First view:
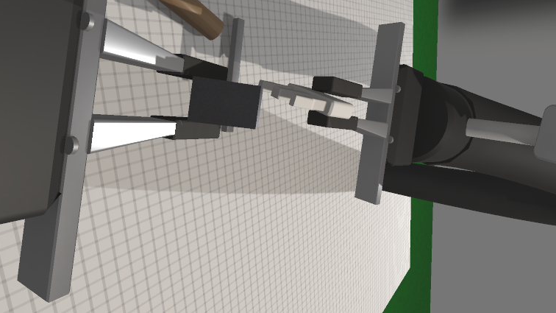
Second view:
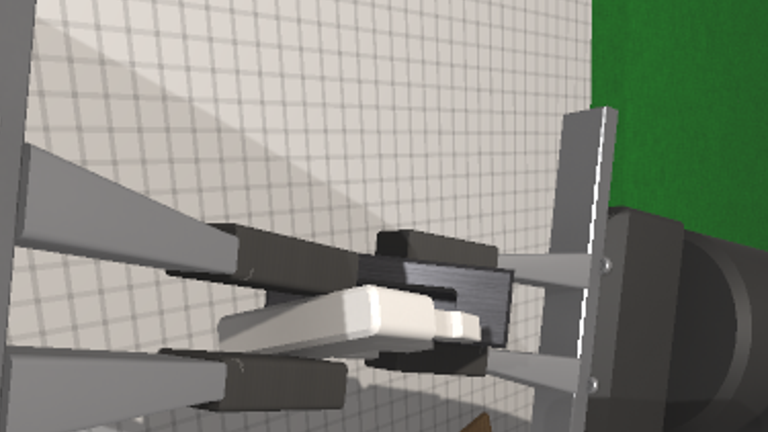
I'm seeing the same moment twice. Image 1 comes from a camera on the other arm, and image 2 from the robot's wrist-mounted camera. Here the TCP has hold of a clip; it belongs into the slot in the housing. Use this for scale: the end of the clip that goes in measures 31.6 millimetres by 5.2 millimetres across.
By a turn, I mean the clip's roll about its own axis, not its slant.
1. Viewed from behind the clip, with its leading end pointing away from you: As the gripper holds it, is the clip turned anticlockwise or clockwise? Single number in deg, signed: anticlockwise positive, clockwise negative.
+13.2
